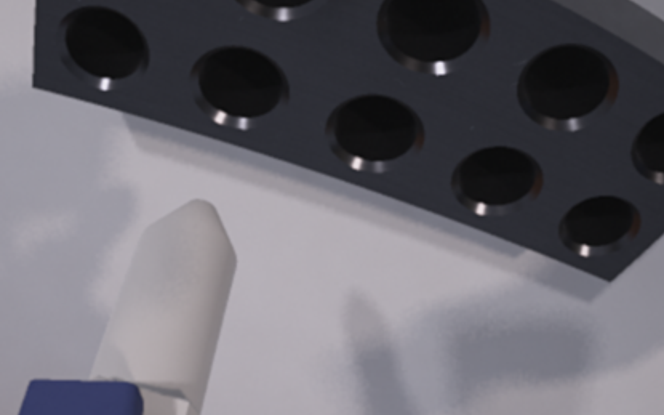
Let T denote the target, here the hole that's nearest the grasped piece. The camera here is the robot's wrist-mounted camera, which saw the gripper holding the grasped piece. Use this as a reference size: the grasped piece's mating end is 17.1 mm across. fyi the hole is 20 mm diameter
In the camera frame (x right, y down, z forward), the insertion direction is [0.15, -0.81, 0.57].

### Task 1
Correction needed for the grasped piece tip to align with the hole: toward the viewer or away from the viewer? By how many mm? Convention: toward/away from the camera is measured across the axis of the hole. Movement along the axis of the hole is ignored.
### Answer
away, 3.5 mm

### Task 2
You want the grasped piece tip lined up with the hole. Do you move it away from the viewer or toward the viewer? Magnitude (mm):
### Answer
away, 3.5 mm

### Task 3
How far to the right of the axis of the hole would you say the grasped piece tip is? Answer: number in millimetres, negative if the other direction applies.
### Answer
0.7

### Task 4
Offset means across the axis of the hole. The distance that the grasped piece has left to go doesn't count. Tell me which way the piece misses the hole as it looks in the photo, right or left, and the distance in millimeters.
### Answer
Right, 0.7 millimeters

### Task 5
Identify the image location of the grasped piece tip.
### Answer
(201,210)

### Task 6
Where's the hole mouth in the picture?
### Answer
(238,88)

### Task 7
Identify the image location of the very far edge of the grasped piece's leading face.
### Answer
(198,220)

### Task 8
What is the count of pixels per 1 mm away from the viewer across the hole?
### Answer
3.5

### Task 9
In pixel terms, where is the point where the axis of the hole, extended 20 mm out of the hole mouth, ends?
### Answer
(219,143)

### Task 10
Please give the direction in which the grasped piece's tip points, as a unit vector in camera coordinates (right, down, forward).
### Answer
[0.15, -0.81, 0.57]

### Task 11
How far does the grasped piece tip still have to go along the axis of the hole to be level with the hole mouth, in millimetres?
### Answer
42.2 mm

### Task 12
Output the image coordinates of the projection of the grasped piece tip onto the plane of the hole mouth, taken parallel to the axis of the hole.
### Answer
(245,78)
